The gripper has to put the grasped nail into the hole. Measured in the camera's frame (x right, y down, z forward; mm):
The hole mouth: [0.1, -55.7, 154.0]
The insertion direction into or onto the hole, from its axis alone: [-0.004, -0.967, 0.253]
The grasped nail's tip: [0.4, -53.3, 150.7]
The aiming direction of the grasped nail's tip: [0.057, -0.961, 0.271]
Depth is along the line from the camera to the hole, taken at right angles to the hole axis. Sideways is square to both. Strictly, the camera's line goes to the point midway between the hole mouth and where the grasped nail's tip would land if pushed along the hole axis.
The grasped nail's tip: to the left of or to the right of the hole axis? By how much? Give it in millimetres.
0 mm
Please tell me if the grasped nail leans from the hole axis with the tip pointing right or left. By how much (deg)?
Right, 3 degrees
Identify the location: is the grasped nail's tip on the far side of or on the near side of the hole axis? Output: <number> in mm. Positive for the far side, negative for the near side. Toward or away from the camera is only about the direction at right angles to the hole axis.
-3
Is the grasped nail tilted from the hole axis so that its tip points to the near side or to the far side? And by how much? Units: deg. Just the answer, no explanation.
Far side, 1 degree
